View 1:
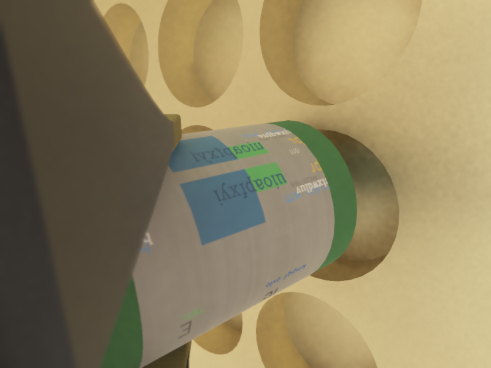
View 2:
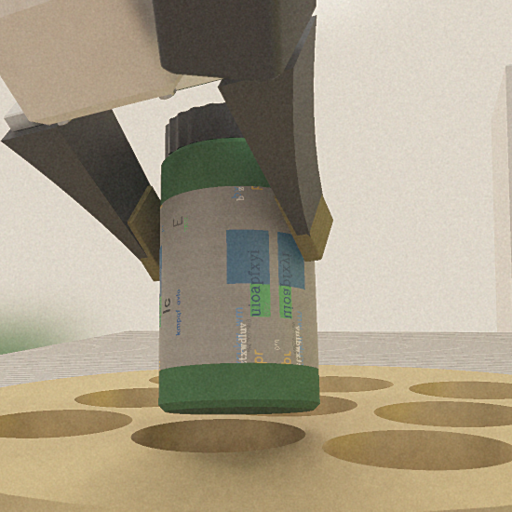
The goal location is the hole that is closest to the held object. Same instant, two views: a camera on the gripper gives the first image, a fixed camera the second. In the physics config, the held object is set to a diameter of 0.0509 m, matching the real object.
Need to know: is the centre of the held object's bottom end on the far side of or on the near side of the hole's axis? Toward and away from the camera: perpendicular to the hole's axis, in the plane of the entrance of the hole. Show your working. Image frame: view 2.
View 2: leading end at (239, 411), hole at (218, 434)
View 1: leading end at (295, 194), hole at (317, 206)
Let g be the gap along the axis, d the offset away from view 2's camera, and s the offset to the right in view 2
s ≈ 6.6 mm
In view 2 it looks 6.9 mm out along the axis: 0.98 g + 0.19 d = 6.9
In view 1 it looks 5.1 mm out along the axis: 0.52 g + 0.85 d - 0.11 s = 5.1
Solving: g = 6.5 mm, d = 2.9 mm
Answer: Far side

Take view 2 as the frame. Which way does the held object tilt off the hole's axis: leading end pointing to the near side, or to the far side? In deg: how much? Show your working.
If it were straight, the held object would be seen about 81° from end-on
It's seen about 93° from end-on
Its back end leans 93 - 81 = 12° to the far side, so its leading end points to the near side
Answer: 12 degrees to the near side
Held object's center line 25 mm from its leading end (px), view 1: (238, 212)
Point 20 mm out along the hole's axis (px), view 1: (286, 220)
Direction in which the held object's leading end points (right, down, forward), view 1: [0.78, -0.21, 0.59]
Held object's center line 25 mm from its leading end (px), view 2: (238, 332)
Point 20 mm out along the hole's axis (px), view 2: (217, 369)
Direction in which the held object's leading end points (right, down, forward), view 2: [0.01, 0.97, -0.26]
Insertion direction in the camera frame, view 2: [0.01, 1.00, -0.05]
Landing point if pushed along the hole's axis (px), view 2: (239, 432)
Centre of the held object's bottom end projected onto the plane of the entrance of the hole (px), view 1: (305, 191)
